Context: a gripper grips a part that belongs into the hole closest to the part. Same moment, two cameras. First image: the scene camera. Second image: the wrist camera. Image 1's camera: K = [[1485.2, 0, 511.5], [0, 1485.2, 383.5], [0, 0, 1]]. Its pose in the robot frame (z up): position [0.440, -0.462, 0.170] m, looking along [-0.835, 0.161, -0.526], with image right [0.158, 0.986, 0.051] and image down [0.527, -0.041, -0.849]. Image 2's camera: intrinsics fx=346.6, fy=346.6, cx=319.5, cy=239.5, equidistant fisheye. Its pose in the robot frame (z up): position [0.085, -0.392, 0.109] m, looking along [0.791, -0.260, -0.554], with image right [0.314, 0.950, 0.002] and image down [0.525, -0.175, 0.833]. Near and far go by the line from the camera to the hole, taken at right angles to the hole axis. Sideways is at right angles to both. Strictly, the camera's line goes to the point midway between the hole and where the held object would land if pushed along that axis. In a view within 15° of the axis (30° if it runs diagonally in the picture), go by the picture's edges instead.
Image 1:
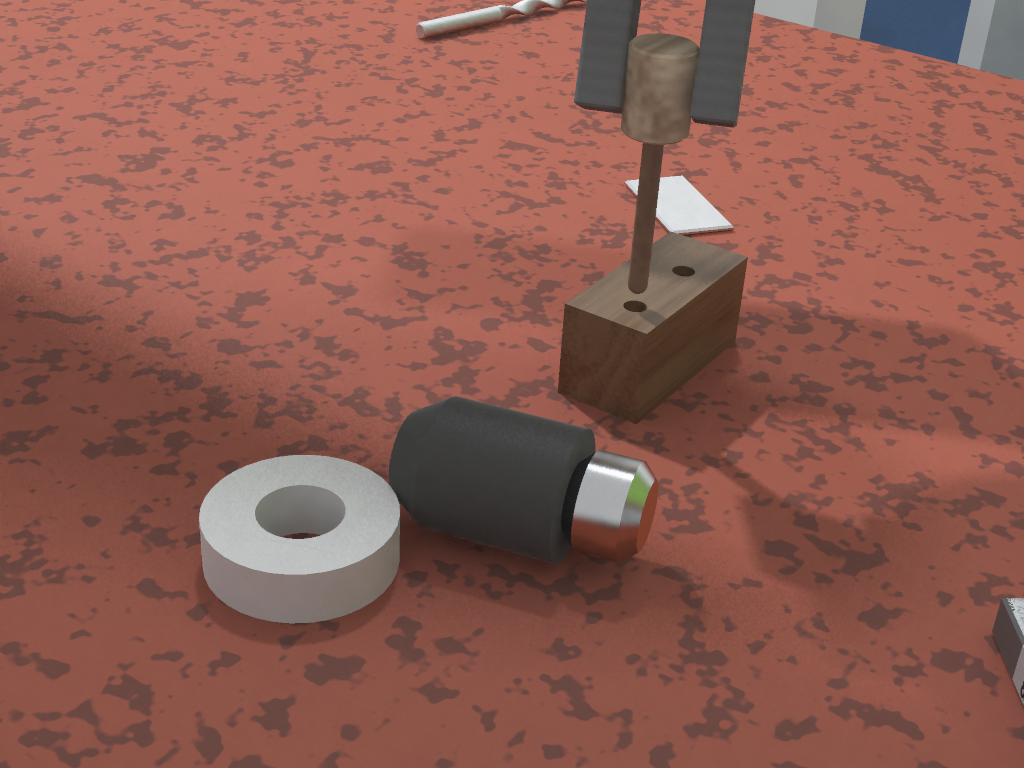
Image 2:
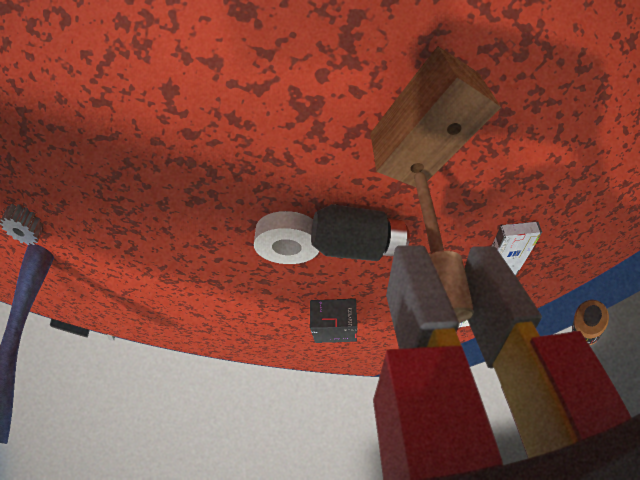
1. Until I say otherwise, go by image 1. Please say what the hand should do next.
It's lined up and straight, so slide it straight in.
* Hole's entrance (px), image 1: [635, 306]
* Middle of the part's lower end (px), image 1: [636, 292]
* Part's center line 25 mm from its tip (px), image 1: [649, 182]
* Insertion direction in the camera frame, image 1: [-0.05, 0.85, 0.53]
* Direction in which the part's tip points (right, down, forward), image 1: [-0.05, 0.85, 0.53]
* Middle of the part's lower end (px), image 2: [418, 173]
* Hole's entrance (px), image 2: [417, 168]
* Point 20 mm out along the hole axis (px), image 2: [427, 211]
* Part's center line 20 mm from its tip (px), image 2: [430, 219]
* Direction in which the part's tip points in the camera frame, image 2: [-0.01, -0.83, 0.56]
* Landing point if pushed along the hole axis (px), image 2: [417, 167]
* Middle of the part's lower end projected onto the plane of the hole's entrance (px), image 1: [635, 305]
